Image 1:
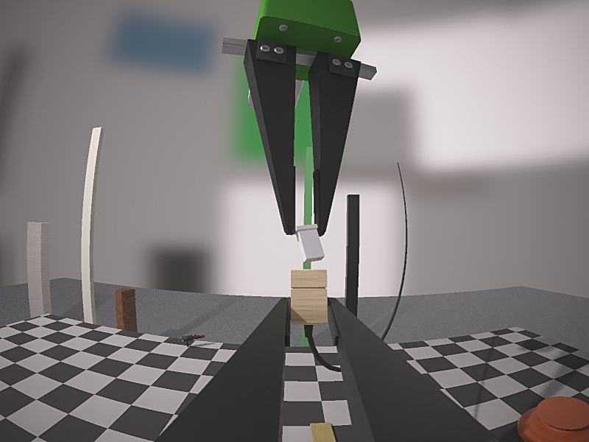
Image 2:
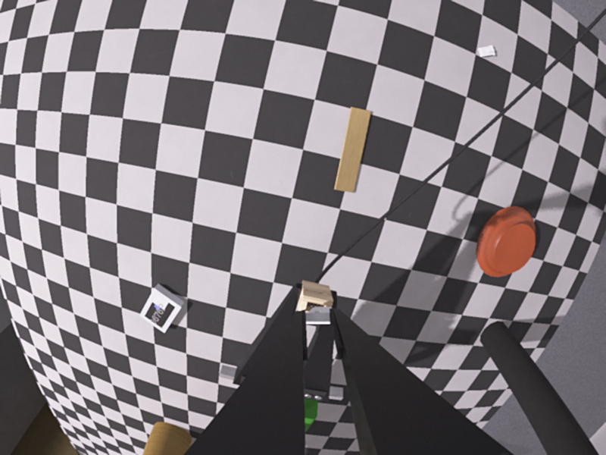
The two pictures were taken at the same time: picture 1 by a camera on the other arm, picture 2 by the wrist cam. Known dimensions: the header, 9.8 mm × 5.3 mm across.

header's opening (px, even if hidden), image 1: [308, 270]
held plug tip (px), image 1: [314, 259]
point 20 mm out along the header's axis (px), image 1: [307, 226]
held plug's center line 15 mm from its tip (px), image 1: [306, 230]
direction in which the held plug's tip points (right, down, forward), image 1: [0.24, 0.87, -0.43]
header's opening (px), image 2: [315, 308]
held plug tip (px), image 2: [322, 311]
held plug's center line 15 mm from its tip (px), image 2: [318, 317]
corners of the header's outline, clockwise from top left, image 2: [307, 301], [326, 305], [323, 314], [305, 310]
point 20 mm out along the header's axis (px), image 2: [317, 326]
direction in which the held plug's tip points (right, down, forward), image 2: [0.18, 0.10, 0.98]
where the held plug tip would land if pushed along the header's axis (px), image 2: [321, 307]
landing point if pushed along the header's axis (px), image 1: [314, 270]

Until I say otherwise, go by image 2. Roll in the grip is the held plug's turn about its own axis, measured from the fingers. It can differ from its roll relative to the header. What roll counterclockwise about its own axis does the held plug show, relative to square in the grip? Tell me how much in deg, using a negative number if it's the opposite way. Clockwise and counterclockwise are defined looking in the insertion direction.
0

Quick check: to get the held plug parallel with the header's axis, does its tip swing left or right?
left

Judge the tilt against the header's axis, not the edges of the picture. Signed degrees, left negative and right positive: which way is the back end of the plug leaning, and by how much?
-9°

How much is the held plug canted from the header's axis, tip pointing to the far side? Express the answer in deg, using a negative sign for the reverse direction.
16

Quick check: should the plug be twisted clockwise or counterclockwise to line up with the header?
clockwise
